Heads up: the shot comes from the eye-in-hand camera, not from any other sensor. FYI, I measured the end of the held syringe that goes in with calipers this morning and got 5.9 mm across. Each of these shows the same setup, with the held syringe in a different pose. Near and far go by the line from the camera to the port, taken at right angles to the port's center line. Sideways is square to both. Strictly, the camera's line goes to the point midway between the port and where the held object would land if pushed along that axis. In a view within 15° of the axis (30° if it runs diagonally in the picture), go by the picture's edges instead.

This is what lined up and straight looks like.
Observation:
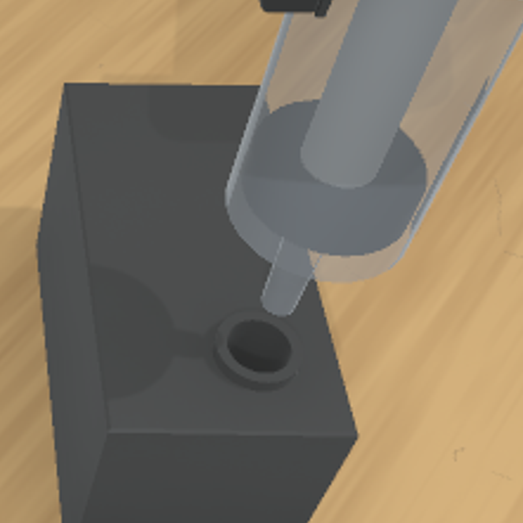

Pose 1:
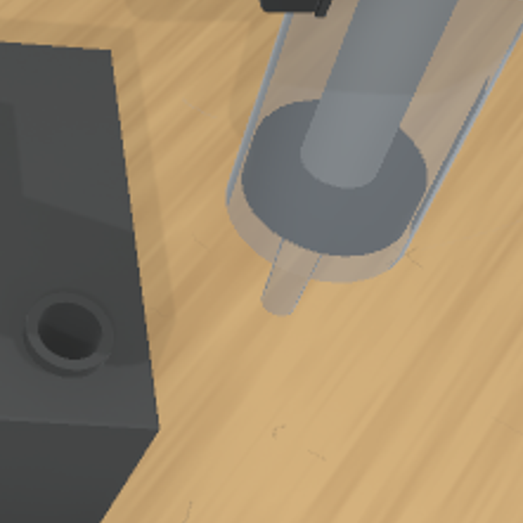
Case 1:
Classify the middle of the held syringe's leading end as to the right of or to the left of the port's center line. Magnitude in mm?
right, 23 mm
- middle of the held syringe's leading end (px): (277, 302)

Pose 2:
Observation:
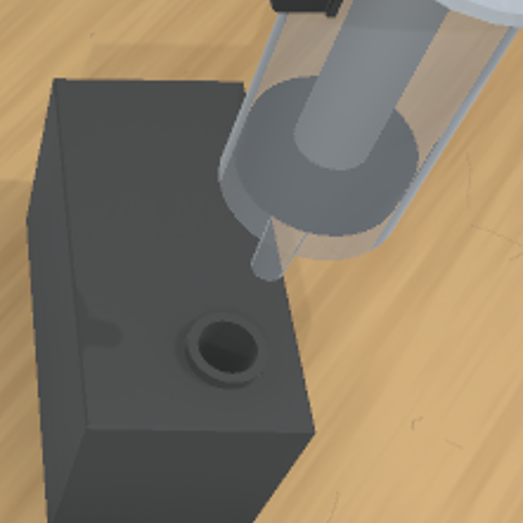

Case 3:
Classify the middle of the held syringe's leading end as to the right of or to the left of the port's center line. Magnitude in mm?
0 mm
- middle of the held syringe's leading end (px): (267, 267)

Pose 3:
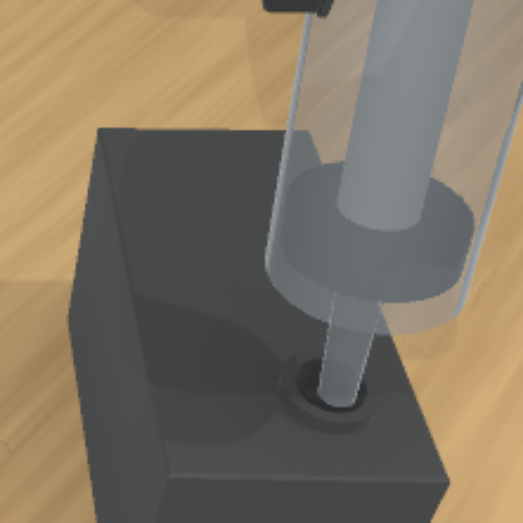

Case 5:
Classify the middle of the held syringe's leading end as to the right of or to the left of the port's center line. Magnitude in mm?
right, 1 mm
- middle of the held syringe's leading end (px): (336, 395)

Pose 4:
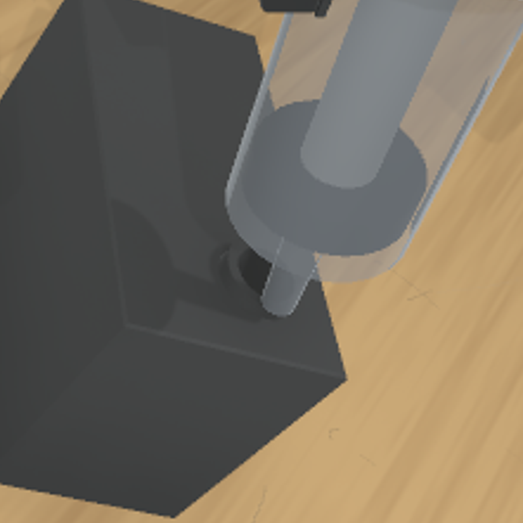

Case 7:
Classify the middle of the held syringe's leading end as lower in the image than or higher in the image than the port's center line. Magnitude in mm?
lower, 4 mm
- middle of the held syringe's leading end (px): (277, 302)

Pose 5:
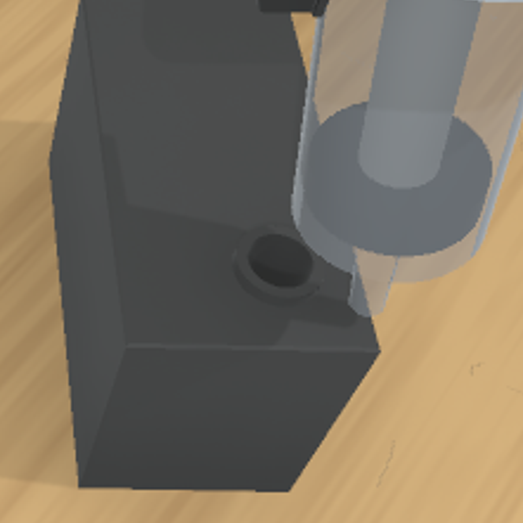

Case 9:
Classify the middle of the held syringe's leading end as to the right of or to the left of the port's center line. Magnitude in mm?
right, 13 mm
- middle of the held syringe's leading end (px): (366, 303)

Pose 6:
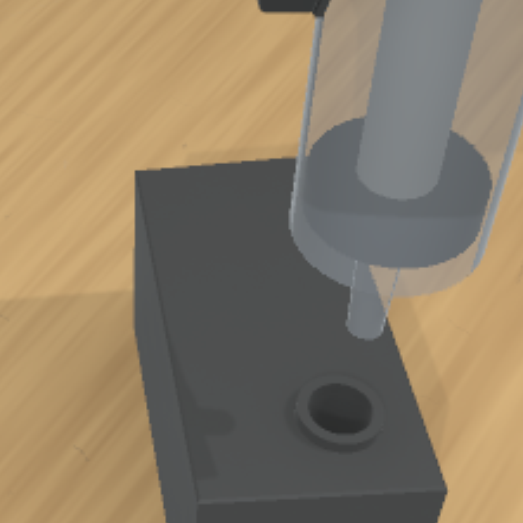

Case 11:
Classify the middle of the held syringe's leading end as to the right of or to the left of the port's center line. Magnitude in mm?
right, 1 mm
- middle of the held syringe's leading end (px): (364, 326)

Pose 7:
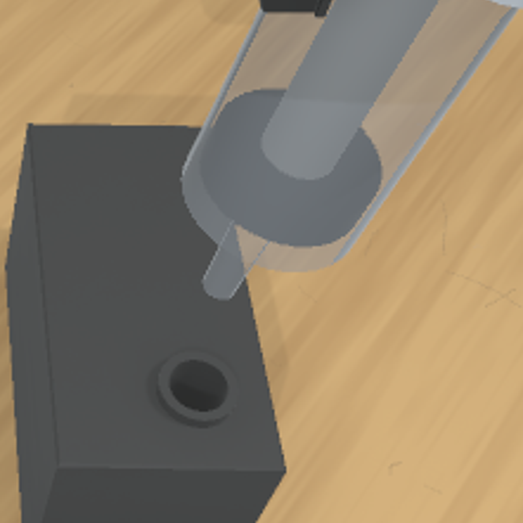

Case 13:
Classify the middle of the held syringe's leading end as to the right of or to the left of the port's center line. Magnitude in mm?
left, 3 mm
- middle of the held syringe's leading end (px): (218, 286)
